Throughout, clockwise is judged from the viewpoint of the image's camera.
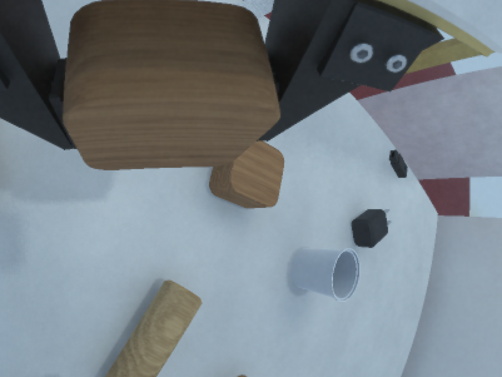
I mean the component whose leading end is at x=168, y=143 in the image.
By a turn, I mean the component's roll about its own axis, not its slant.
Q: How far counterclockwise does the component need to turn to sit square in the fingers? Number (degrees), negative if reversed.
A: 6
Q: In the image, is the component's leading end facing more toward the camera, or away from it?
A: Toward
